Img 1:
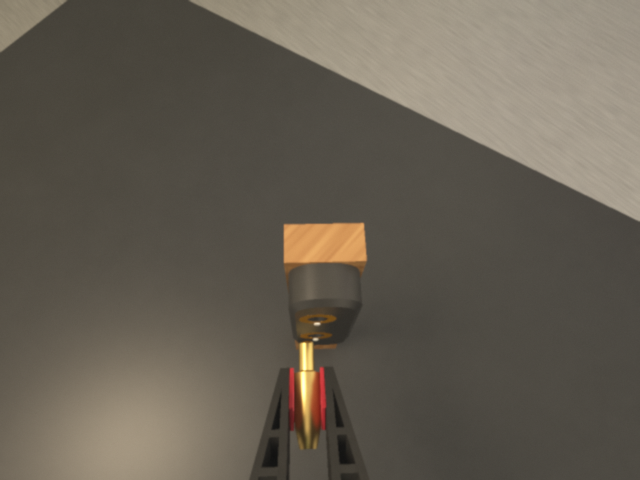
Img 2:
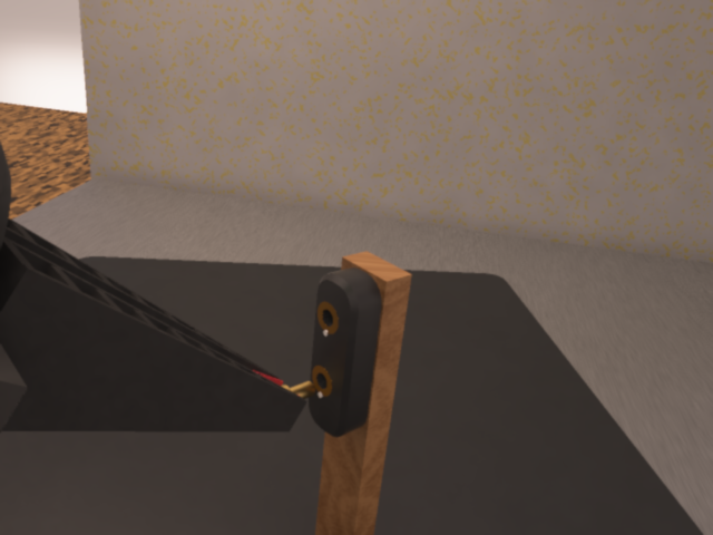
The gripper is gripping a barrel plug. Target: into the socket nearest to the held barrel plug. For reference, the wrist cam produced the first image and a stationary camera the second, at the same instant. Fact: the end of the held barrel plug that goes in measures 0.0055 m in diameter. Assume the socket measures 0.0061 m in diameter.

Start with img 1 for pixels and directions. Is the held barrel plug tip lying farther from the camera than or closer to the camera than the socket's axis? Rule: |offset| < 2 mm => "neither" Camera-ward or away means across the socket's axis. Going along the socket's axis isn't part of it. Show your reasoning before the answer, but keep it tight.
Img 1: tip at (306, 341), socket at (316, 335)
Img 2: tip at (312, 387), socket at (321, 380)
Let g be the gap along the axis, d the offset away from img 1's camera, and s the offset to the right in img 1
s ≈ -3.6 mm
In img 1 it looks 2.1 mm out along the axis: 0.98 g + 0.19 d = 2.1
In img 2 it looks 1.1 mm across the axis (down is positive): 0.76 d + 0.65 s = 1.1
Solving: g = 1.3 mm, d = 4.5 mm
So: Farther
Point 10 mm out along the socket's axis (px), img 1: (316, 364)
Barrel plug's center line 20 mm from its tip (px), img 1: (307, 400)
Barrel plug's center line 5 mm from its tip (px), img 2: (301, 392)
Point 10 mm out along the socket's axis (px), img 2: (299, 389)
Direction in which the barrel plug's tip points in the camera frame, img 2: [0.76, -0.19, 0.63]
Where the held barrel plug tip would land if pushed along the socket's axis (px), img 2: (314, 386)
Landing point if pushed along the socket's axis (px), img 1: (306, 338)
